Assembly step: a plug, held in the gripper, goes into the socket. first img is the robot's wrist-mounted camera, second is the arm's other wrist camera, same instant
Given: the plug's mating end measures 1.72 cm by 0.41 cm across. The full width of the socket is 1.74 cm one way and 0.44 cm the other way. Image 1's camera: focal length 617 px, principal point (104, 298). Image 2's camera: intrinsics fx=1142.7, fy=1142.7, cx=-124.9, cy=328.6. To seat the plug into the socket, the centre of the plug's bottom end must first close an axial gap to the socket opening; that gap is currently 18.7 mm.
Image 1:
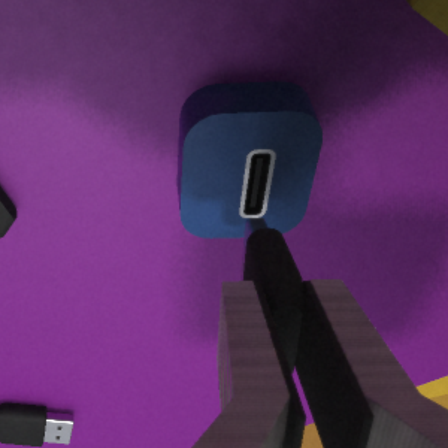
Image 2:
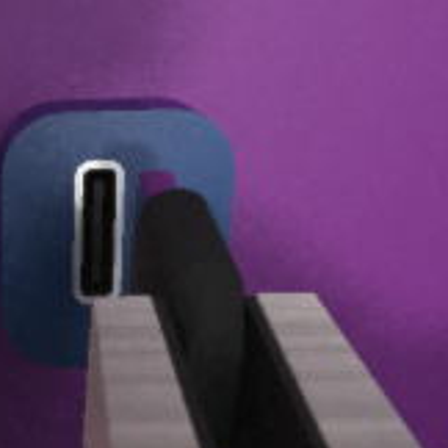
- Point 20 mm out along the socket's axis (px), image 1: (270, 243)
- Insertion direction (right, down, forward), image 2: [0.05, -0.31, 0.95]
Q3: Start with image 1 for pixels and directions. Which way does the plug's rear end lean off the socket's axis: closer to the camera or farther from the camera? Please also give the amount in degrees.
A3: Closer, 14 degrees
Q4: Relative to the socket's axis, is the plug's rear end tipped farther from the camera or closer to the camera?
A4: Closer
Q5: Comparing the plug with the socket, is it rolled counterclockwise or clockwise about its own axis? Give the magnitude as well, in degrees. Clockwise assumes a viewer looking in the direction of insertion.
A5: 0 degrees
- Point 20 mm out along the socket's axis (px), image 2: (121, 273)
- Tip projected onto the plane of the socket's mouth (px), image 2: (123, 203)
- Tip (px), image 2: (149, 237)
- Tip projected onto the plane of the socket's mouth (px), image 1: (240, 199)
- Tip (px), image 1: (252, 253)
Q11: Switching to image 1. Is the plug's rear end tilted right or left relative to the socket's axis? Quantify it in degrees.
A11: Right, 4 degrees
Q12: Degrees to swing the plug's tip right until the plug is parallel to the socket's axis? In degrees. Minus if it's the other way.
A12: 4
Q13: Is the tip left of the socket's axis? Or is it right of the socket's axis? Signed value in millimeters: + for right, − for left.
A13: -4.2
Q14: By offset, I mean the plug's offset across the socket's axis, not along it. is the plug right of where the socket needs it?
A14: no
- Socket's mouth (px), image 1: (256, 185)
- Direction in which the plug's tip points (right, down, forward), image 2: [0.04, -0.54, 0.84]
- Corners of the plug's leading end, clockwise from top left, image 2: (137, 169), (174, 168), (161, 300), (126, 301)
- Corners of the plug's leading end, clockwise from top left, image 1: (245, 217), (265, 217), (258, 287), (239, 288)
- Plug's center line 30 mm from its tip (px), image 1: (280, 336)
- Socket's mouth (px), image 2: (98, 233)
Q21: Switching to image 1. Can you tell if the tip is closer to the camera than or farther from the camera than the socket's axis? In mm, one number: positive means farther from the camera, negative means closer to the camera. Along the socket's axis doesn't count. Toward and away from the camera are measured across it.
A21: 2.8
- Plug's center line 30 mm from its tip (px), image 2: (202, 389)
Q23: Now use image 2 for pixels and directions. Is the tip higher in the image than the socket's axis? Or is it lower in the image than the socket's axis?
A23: Higher
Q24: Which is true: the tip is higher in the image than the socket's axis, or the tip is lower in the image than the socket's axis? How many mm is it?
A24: Higher, 4.0 mm
